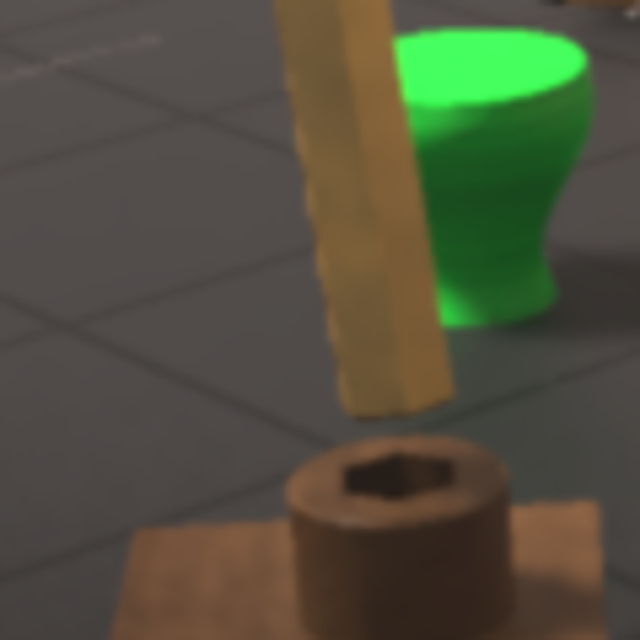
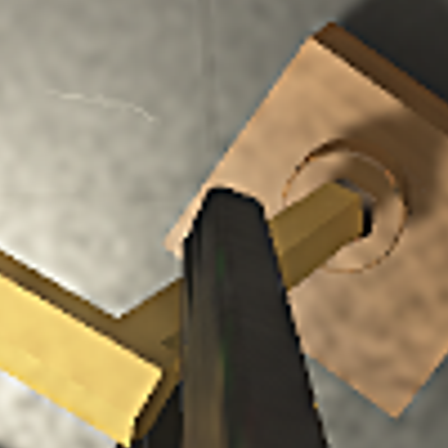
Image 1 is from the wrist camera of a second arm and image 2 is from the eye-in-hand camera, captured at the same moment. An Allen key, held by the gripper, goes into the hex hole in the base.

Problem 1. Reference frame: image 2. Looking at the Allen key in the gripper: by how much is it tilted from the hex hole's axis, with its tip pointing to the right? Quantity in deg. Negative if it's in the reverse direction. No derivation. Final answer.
9
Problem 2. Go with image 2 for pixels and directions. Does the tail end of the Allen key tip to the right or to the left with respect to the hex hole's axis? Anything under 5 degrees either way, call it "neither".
left
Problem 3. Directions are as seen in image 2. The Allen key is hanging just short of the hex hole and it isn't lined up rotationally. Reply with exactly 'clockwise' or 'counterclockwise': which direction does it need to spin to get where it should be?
clockwise
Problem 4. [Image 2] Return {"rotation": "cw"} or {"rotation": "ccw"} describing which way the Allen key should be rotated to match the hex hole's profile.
{"rotation": "cw"}
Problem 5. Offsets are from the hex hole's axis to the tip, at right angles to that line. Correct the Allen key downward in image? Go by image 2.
Yes
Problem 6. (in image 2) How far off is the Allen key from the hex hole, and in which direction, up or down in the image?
0.9 mm up
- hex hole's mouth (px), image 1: (397, 476)
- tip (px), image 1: (399, 406)
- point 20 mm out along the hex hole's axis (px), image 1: (375, 196)
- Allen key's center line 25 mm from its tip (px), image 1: (338, 43)
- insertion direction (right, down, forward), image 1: [0.04, 0.94, 0.35]
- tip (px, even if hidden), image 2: (333, 213)
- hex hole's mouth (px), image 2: (342, 212)
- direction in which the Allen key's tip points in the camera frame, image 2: [0.37, -0.10, 0.93]
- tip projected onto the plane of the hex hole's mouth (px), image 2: (338, 205)
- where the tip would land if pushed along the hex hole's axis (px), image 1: (404, 471)
